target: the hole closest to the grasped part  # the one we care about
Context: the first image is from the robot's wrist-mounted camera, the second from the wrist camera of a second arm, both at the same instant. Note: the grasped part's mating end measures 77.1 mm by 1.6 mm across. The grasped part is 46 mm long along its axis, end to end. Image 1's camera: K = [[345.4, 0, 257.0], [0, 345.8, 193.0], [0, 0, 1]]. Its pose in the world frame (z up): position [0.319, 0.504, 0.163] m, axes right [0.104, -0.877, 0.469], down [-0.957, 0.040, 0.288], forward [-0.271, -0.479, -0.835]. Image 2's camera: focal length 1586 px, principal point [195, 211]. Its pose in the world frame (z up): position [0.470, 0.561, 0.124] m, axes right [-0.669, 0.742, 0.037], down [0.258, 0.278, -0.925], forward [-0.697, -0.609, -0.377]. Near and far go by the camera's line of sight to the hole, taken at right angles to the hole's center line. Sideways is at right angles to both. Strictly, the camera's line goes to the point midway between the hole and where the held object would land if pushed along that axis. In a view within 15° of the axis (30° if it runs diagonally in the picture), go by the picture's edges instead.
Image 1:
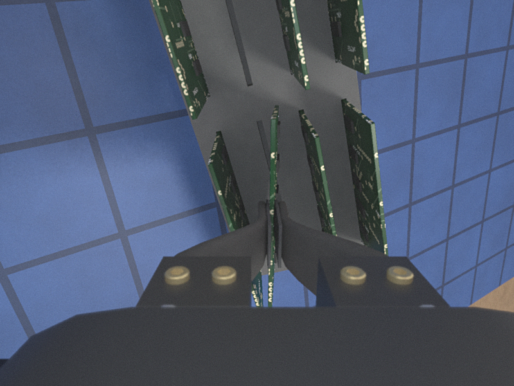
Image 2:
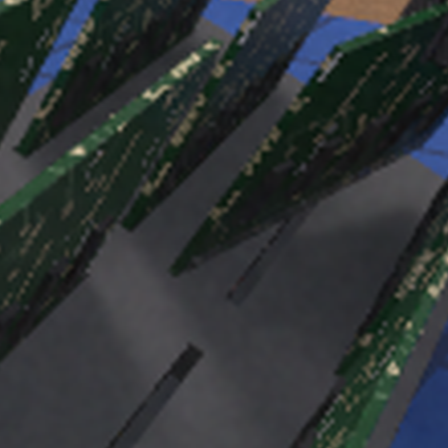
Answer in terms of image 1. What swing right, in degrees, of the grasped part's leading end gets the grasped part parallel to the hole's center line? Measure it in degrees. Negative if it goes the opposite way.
-5

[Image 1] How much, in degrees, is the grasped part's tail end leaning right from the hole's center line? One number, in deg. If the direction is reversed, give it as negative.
-5

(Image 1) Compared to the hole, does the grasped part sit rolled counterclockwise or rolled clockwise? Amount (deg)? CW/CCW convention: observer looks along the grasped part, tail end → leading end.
14 deg clockwise

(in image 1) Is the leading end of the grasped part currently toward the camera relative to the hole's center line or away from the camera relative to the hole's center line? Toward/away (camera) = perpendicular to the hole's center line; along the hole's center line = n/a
toward

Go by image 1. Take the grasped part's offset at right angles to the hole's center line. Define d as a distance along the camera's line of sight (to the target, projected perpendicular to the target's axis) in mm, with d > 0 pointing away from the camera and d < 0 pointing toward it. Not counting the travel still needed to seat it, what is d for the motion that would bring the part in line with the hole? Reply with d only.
7

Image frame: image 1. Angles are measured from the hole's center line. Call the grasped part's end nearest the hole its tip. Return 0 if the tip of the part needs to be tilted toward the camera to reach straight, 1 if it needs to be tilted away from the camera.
0

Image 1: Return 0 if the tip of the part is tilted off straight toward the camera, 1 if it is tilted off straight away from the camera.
1

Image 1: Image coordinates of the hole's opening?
[278, 195]

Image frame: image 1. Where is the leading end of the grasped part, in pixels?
[275, 188]

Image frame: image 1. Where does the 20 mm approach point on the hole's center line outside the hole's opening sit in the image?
[281, 215]

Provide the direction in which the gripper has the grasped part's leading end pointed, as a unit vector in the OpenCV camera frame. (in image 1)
[0.08, -0.34, 0.94]

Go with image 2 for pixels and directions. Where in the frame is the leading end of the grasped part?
[310, 201]

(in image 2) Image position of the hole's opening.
[303, 210]

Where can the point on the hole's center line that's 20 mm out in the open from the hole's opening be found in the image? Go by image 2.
[365, 117]

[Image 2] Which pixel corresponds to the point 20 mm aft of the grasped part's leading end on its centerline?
[377, 117]

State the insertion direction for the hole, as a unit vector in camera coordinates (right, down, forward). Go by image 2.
[-0.47, 0.75, 0.47]

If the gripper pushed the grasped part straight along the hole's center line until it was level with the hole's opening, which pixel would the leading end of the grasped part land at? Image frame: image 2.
[293, 226]

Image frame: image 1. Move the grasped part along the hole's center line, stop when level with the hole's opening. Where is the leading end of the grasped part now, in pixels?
[274, 183]

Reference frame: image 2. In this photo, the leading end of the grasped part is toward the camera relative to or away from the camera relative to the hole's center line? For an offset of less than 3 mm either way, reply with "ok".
toward
